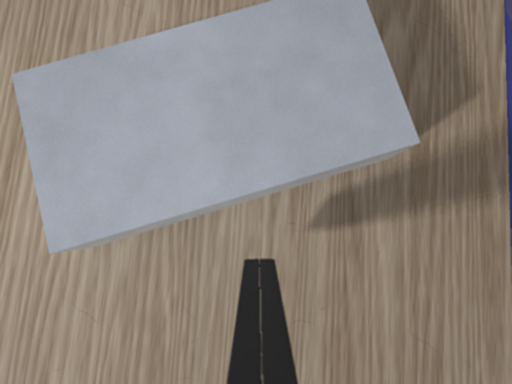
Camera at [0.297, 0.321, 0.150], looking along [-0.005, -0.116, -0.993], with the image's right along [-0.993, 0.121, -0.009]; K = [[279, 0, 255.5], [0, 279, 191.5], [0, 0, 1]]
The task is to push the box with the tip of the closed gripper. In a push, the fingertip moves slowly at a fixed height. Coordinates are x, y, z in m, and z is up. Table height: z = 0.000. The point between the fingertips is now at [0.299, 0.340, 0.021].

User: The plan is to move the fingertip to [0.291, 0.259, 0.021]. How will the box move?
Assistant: It slides, and turns counterclockwise by about 25° (seen from above).
